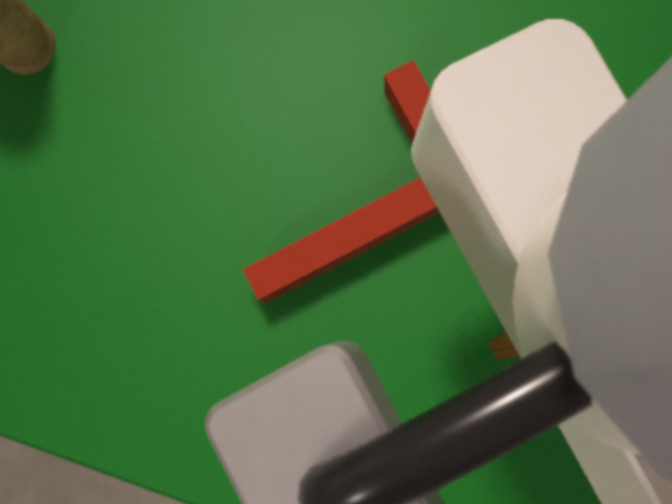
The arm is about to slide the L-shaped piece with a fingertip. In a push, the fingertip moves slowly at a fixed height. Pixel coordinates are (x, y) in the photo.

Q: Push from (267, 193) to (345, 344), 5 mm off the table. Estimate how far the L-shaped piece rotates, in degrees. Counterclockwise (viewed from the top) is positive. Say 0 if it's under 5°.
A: 38
